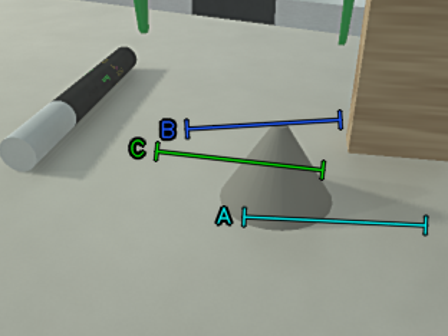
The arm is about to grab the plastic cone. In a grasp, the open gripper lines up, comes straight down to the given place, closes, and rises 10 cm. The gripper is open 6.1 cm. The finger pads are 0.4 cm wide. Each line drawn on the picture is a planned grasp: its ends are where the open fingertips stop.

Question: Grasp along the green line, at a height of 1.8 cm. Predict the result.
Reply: A finger catches its edge, and pushes it aside.
